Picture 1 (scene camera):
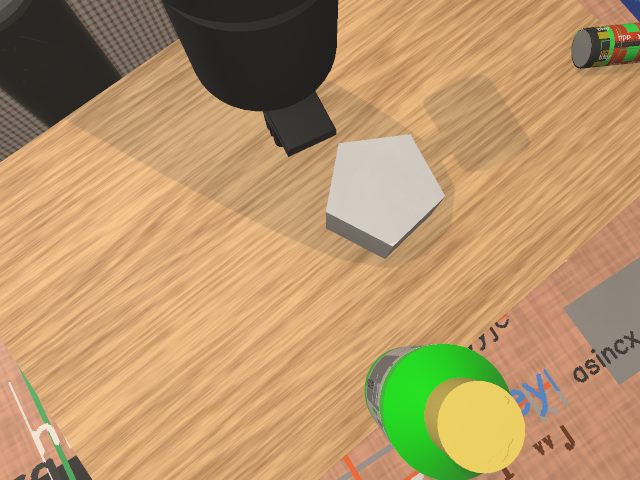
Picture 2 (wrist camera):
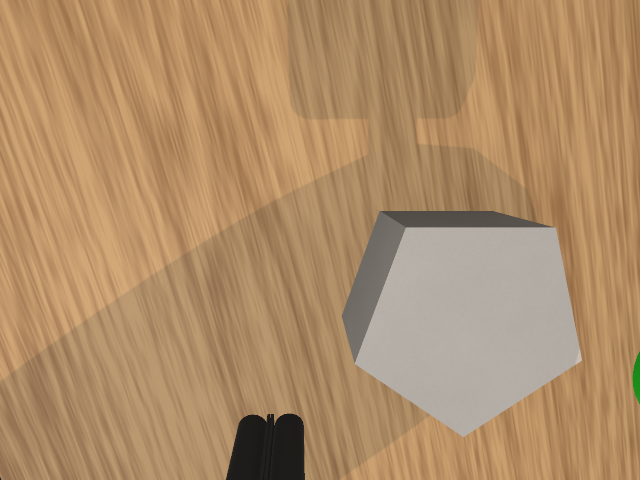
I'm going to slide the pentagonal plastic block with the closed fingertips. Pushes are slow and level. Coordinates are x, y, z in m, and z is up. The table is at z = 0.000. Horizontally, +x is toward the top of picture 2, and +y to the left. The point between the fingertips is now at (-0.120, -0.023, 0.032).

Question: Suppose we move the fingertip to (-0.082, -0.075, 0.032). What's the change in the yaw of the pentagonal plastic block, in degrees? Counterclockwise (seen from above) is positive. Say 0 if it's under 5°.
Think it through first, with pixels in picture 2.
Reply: The push goes from (271, 432) to (435, 317).
In picture 2, it goes mostly right.
The center of mass is at (449, 304). Projected to the push's height, it's at (464, 318).
The push's line passes above the center of mass.
Pushing right, above the center of mass, turns it clockwise.
Answer: -13

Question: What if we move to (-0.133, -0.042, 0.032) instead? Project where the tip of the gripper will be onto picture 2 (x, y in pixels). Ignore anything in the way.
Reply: (330, 464)
